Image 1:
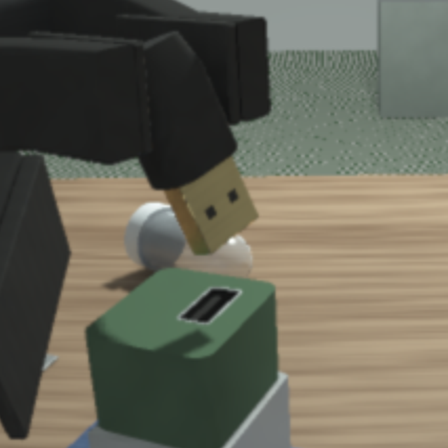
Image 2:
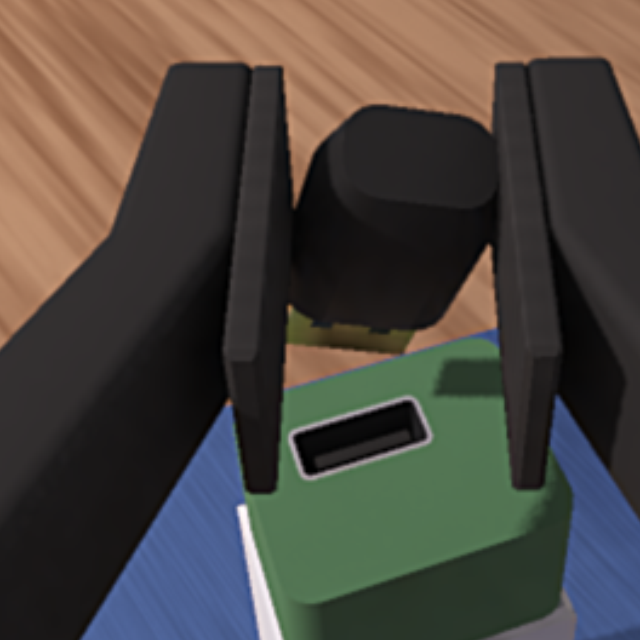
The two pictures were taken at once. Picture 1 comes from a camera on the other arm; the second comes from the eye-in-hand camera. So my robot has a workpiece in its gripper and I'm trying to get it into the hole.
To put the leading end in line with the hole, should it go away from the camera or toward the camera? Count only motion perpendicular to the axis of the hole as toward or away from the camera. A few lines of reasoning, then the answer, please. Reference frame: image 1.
Image 1: leading end at [227, 236], hole at [210, 304]
Image 2: leading end at [340, 327], hole at [360, 437]
Let g be the gap along the axis, d the offset away from image 1's camera, and s the offset to the right in image 1
s ≈ 3.4 mm
In image 1 it looks 10.7 mm out along the axis: 0.9 g + 0.44 d - 0.01 s = 10.7
In image 2 it looks 10.0 mm out along the axis: 0.57 g - 0.56 d + 0.6 s = 10.0
Solving: g = 12.6 mm, d = -1.4 mm
=> away
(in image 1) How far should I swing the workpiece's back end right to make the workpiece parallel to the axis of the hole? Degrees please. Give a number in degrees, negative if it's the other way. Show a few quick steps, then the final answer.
Leading end at [227, 236]
30 mm back along its center line: [148, 63]
If it were straight, that would be at [218, 49]
The difference has a component of 70.5 px left
At about 6.67 px/mm, that's 70.5 / 6.67 = 10.6 mm
Its back end leans asin(10.6 / 30) = 21° that way, so its leading end points right
=> 21
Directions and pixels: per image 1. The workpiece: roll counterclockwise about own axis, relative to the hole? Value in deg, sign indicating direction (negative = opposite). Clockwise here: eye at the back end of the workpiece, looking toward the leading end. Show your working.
Across its leading end, its midline runs from [202, 255] to [251, 217]
Matched to the hole, that would run from [211, 254] to [242, 219]
So it's rolled about 19° clockwise
=> -19
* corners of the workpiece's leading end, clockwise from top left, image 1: [193, 255], [241, 218], [260, 217], [211, 255]
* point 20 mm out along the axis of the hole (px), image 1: [203, 190]
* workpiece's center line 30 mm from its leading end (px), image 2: [412, 173]
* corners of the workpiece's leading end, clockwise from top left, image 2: [279, 299], [403, 312], [402, 356], [276, 344]
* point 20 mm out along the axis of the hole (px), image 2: [352, 304]
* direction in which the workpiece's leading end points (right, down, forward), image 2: [-0.21, 0.53, 0.82]
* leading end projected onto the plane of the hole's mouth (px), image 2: [346, 408]
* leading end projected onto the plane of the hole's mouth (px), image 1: [231, 307]
